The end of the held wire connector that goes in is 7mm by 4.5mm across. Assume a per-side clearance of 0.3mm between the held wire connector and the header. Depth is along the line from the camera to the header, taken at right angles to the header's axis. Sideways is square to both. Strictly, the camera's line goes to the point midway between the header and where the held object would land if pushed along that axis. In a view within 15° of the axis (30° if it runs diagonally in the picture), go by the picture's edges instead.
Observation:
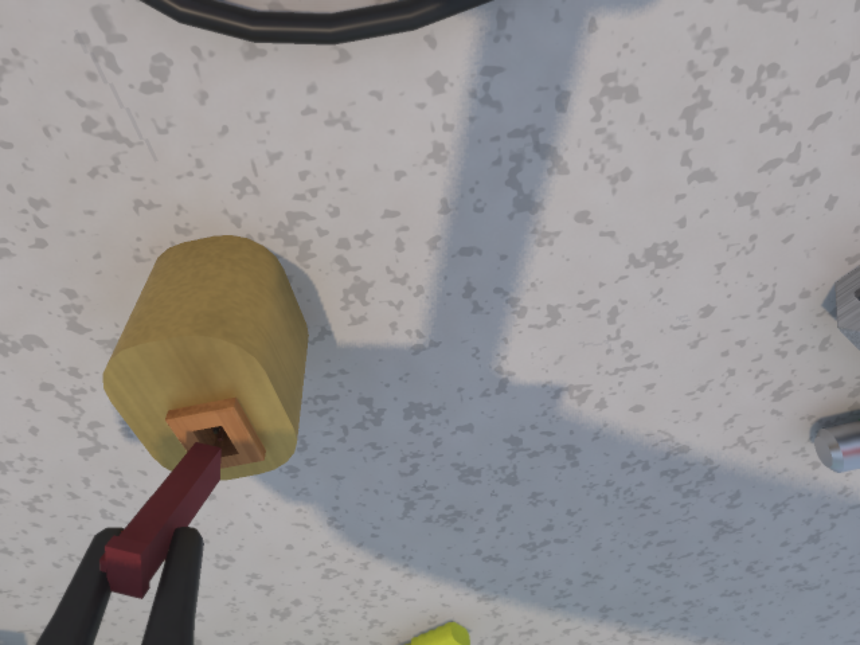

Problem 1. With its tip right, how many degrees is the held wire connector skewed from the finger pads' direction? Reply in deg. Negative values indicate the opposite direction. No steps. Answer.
13

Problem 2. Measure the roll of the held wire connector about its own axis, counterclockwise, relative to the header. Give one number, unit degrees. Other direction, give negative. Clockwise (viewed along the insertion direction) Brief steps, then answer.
Across its tip, its midline runs from (196, 457) to (221, 463)
Matched to the header, that would run from (197, 460) to (220, 459)
So it's rolled about 20° clockwise
So: -20

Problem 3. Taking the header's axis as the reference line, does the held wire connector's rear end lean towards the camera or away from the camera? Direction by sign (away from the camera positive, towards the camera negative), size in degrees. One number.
-10

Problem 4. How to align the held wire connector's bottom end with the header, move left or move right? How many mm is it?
0.5 mm right

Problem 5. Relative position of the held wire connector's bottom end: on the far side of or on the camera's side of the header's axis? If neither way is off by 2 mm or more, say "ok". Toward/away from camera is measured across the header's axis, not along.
Far side

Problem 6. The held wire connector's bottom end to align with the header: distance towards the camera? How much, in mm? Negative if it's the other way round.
3.3

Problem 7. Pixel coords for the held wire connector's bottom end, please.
(208, 460)

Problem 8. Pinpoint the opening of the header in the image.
(216, 442)

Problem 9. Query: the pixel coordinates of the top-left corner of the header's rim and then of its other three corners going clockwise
(192, 431), (221, 425), (239, 453), (210, 459)

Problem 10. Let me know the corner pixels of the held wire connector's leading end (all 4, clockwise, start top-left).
(196, 440), (222, 446), (220, 478), (196, 473)

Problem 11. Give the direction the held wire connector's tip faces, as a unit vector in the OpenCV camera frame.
[0.14, -0.41, 0.90]

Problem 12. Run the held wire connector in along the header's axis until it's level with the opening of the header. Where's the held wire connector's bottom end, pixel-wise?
(210, 454)

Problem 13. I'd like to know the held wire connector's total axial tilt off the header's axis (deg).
19
